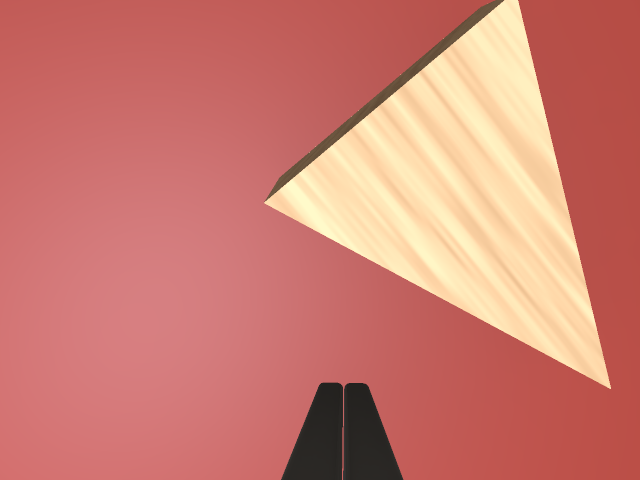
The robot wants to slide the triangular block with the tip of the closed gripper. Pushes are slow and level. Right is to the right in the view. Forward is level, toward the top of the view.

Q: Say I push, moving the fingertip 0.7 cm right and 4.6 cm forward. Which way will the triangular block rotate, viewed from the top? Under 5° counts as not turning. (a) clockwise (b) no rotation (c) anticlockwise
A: a
